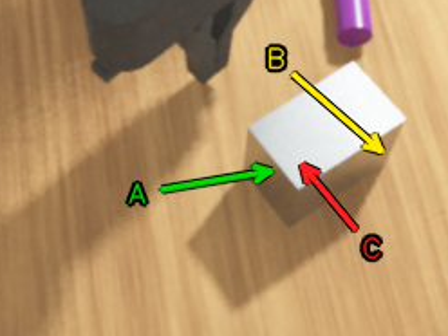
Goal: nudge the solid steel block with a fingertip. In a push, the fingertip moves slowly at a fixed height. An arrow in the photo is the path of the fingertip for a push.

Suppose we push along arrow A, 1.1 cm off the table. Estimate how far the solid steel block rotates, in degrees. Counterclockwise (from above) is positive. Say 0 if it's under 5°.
0
